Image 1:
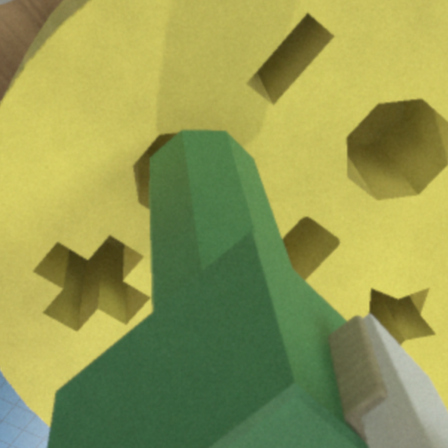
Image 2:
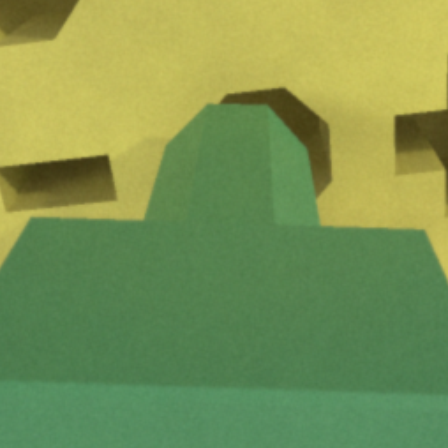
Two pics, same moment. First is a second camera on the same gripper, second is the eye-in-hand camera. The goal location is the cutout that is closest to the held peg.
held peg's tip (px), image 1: [201, 177]
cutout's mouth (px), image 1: [186, 178]
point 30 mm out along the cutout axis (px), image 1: [192, 221]
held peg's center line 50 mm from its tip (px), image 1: [216, 260]
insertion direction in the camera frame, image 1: [-0.14, -0.42, 0.90]
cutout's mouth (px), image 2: [262, 160]
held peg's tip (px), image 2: [235, 175]
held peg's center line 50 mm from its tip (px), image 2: [231, 259]
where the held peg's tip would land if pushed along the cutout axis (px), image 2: [236, 162]
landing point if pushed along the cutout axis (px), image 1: [199, 164]

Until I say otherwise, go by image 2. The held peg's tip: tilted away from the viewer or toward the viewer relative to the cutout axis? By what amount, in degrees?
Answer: 0.0°

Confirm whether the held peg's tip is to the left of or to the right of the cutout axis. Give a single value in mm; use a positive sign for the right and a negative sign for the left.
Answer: -6.6

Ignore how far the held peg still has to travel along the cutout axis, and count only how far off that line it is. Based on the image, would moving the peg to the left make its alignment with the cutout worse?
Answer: Yes

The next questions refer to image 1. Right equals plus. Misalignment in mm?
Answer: 5.0 mm

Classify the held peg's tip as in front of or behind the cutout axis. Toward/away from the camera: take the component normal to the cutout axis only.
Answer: in front

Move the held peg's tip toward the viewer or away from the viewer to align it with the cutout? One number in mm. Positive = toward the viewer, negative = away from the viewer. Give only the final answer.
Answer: -4.3
